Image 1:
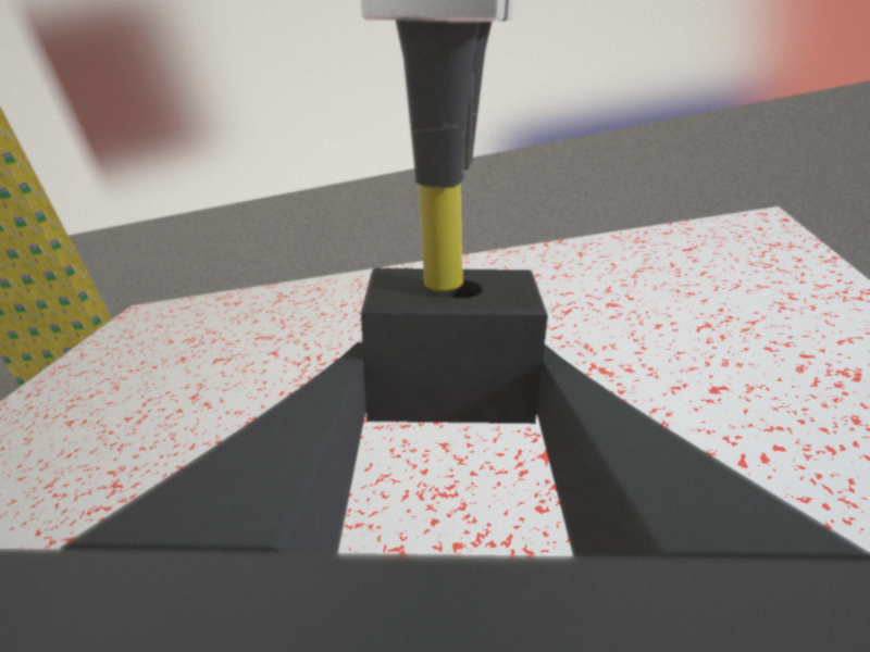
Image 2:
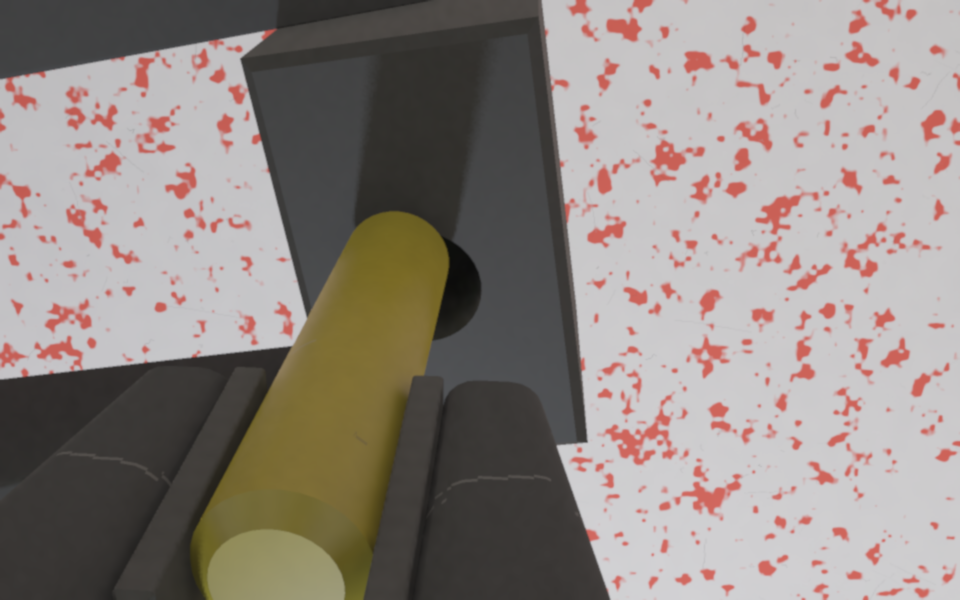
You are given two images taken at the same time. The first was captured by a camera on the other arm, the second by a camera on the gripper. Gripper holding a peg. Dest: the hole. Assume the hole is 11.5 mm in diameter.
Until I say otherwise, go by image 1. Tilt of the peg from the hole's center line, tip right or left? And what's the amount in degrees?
3° right

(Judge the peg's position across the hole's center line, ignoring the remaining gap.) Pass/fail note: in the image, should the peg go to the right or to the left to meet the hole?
To the right

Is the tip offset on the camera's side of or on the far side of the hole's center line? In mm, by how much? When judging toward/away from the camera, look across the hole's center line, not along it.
1.4 mm to the camera's side

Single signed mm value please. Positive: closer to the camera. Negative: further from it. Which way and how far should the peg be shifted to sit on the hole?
-1.4

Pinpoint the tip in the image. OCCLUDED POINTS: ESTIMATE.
[443, 287]

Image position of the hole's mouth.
[459, 288]

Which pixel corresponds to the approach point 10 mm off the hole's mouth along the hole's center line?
[460, 250]

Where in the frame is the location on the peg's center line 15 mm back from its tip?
[441, 227]

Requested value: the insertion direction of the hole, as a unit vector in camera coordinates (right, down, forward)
[-0.01, 0.88, 0.47]

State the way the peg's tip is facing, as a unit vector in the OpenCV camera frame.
[0.04, 0.88, 0.46]

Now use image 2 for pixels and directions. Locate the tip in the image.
[398, 255]

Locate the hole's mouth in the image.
[420, 288]

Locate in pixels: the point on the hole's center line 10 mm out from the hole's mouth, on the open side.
[407, 340]

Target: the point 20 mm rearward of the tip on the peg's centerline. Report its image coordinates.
[361, 355]

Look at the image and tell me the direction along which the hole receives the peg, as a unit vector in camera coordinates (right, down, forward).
[0.06, -0.45, 0.89]

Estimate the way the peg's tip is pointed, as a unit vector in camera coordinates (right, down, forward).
[0.06, -0.40, 0.91]

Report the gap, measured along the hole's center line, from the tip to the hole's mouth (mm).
0.9

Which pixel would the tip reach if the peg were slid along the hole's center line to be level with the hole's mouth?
[400, 251]

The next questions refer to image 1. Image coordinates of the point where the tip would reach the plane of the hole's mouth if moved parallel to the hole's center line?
[443, 290]

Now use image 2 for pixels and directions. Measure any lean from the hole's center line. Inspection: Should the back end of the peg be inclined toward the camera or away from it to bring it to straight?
The back end should be inclined 3° away from the camera.

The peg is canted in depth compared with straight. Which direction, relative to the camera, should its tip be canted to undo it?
Toward the camera

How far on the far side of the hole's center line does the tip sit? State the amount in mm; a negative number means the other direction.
-3.1

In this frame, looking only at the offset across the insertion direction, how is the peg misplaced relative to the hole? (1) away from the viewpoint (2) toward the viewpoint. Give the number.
2
